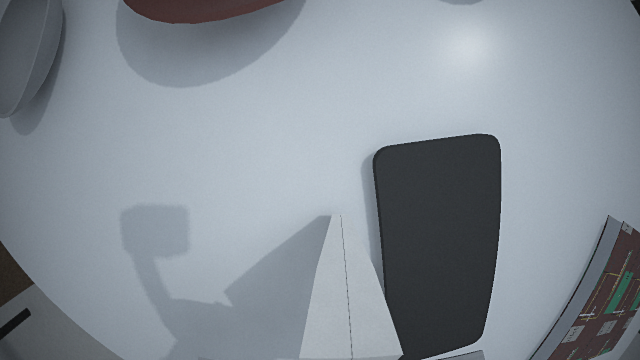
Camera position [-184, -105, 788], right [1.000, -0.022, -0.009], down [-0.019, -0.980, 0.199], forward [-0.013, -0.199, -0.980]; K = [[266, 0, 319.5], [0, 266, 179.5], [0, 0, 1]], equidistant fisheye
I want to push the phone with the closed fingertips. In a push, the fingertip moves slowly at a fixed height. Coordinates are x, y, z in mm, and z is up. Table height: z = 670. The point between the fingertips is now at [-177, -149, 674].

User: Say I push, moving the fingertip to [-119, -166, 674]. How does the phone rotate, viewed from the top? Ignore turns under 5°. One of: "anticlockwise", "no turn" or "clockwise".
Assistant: clockwise

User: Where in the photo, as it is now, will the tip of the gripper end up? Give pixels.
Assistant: [450, 249]

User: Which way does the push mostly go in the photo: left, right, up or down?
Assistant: right

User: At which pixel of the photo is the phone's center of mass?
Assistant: [443, 268]

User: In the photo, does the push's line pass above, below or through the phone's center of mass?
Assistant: Above it

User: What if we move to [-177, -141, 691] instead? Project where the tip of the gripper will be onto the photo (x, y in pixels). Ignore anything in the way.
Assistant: [342, 219]
